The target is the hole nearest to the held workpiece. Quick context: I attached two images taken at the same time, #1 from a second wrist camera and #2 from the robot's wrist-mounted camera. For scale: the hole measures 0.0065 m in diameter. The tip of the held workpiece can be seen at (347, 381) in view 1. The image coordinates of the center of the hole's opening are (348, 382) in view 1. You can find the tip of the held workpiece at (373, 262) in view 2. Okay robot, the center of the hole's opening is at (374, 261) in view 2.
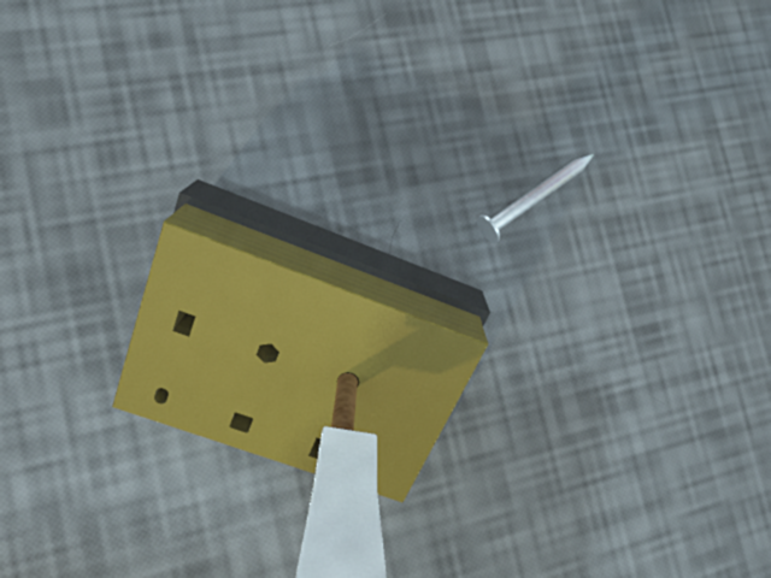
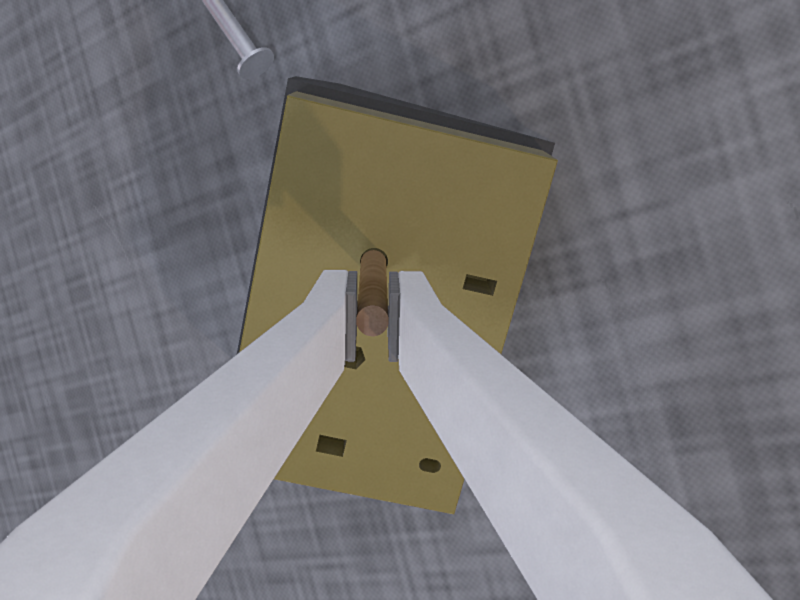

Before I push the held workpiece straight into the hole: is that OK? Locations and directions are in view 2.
Yes. It's lined up and straight, so guide it straight in.
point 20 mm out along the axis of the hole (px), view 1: (343, 422)
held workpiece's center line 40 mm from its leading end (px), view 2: (372, 316)
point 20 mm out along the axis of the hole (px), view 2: (373, 285)
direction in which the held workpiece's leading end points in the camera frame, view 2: [-0.03, -0.29, 0.96]
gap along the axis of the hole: 0 mm
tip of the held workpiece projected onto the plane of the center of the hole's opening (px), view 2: (373, 262)
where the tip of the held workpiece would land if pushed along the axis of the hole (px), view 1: (347, 381)
